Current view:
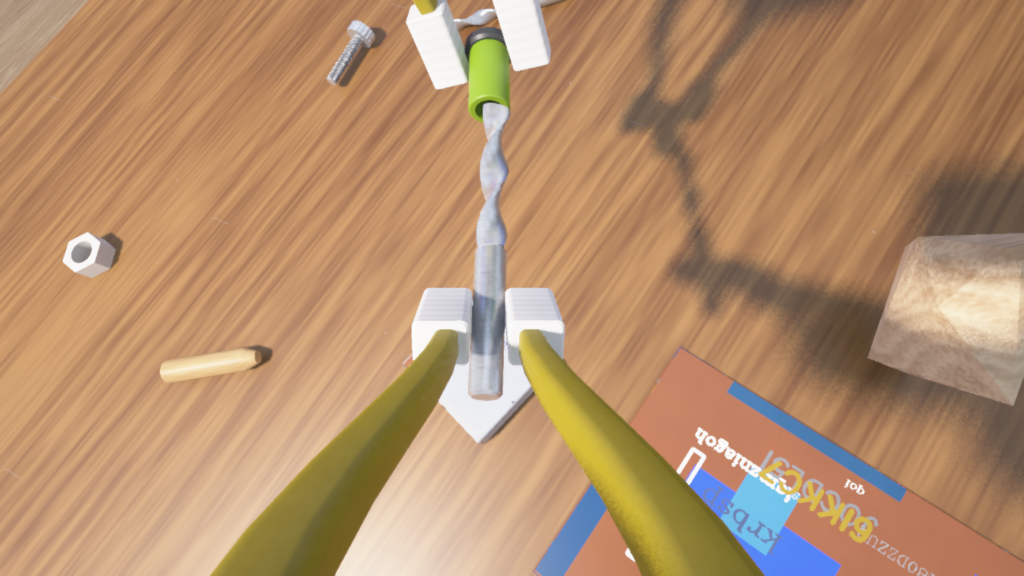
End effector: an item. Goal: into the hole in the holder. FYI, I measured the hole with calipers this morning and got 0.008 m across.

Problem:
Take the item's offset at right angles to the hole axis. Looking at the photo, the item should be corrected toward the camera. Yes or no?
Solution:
No
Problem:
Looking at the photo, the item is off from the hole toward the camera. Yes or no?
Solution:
Yes
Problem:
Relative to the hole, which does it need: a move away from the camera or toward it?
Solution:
away
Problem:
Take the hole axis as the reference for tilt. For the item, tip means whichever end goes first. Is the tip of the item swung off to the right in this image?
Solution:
Yes.
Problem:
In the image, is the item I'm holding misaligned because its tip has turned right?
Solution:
Yes
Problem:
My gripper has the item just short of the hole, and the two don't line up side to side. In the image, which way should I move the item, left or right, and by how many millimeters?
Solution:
Left, 2.0 mm
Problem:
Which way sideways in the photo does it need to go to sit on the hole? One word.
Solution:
left
